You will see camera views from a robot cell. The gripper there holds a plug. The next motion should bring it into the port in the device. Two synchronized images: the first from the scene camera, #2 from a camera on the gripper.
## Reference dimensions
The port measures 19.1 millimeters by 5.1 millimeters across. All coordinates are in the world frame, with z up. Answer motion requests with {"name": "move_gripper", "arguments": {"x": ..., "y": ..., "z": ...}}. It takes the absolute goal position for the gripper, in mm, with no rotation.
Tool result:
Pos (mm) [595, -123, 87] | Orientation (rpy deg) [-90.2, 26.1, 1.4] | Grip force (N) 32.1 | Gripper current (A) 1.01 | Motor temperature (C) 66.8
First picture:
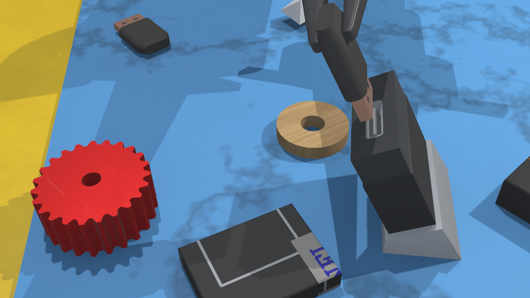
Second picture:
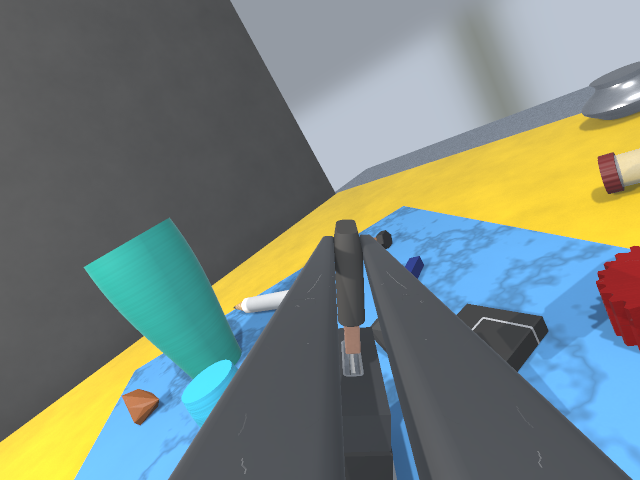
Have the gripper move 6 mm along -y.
{"name": "move_gripper", "arguments": {"x": 595, "y": -129, "z": 87}}
